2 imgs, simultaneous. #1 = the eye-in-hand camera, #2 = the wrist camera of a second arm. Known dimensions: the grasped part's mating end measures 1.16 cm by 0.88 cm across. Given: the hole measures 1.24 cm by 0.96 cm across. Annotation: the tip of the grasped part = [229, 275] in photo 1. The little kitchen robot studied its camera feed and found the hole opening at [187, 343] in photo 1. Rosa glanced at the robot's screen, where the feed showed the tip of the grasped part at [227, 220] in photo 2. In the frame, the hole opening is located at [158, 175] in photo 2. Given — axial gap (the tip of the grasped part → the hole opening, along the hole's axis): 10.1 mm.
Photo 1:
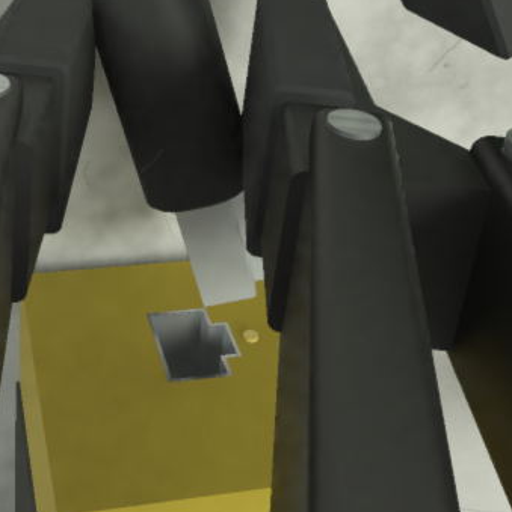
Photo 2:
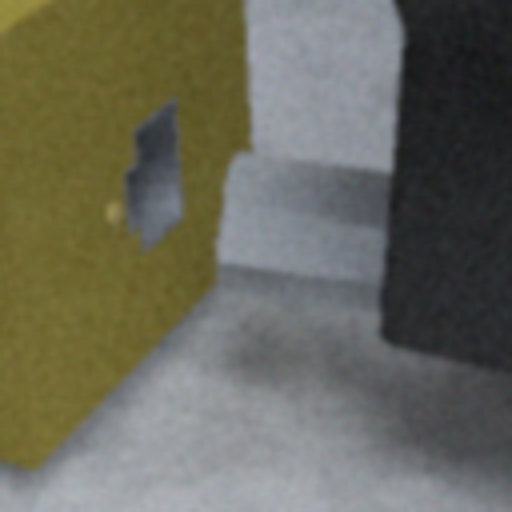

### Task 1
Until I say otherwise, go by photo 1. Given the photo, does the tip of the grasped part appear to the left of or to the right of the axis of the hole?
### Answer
Right
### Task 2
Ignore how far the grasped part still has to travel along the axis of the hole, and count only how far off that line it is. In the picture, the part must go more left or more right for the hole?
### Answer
More left
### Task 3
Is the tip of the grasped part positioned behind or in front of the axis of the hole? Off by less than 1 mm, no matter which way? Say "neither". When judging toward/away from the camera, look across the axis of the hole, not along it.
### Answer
Behind
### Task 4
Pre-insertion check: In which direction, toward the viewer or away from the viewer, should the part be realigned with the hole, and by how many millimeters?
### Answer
Toward the viewer, 1.9 mm
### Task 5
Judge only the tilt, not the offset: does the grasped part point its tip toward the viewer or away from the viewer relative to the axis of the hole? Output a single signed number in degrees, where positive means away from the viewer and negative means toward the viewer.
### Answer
0
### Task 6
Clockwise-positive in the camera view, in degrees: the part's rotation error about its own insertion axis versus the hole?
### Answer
16°
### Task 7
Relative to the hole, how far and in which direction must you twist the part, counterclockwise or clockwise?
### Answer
Twist it 16° counterclockwise.
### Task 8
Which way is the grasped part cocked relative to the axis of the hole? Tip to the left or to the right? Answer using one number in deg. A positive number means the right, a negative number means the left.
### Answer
+19
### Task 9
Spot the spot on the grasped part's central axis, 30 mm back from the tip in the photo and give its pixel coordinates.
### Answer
[168, 69]
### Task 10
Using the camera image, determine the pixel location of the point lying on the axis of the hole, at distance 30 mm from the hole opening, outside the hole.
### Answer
[204, 143]
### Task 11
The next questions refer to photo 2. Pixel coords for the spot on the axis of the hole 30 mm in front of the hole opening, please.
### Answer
[450, 233]
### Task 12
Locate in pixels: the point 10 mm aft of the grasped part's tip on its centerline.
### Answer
[334, 234]
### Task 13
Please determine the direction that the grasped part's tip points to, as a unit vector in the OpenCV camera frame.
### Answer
[-0.98, -0.11, 0.17]
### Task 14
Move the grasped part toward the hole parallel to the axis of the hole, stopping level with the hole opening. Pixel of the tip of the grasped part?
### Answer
[132, 200]
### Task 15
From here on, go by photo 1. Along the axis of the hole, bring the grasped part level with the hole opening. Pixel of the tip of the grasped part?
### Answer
[223, 338]
